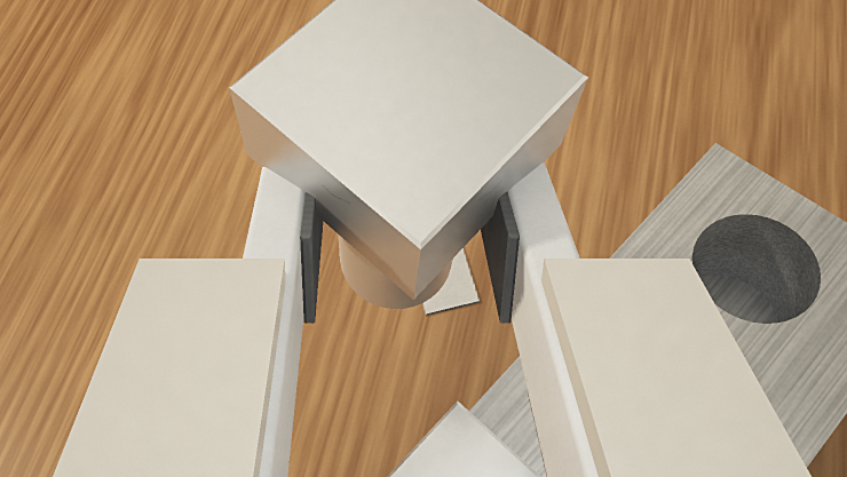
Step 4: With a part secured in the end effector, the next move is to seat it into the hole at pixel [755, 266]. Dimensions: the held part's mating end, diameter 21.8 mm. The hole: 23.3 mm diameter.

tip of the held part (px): x=395, y=255
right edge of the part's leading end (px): x=450, y=269
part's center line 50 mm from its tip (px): x=406, y=124
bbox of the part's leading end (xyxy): [340, 204, 451, 308]
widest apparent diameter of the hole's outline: 132 px
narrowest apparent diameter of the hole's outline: 104 px
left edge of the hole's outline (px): x=692, y=255
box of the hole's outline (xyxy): [692, 214, 820, 323]
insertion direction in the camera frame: [0.12, 0.54, 0.83]
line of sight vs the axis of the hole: 30 degrees
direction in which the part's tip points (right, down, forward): [0.00, 0.47, 0.88]

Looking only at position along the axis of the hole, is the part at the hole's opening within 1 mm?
no
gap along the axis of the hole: 9.4 mm
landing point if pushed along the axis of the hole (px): x=400, y=275
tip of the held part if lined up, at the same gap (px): x=768, y=244
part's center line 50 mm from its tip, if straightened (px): x=362, y=100

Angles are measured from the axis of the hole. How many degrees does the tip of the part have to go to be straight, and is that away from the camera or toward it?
3°, toward the camera

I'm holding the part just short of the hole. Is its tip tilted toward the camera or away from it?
Away from the camera.

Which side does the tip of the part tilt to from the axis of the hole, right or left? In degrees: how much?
left, 8 degrees

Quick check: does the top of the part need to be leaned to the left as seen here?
Yes.
